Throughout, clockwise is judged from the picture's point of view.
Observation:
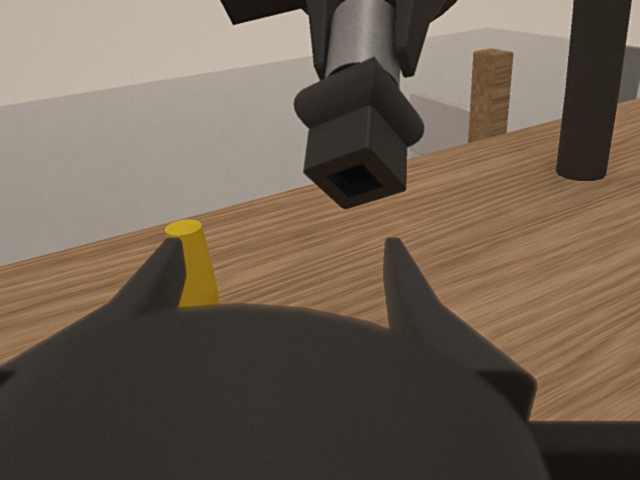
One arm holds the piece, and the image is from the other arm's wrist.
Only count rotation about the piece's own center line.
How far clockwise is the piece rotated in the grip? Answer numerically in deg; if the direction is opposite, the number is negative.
-16.0
